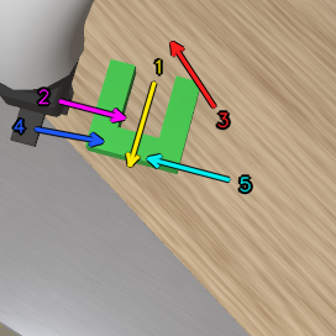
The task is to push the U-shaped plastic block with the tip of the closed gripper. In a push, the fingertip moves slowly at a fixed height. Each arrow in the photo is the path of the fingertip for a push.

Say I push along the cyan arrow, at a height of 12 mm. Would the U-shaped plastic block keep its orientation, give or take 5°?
No.
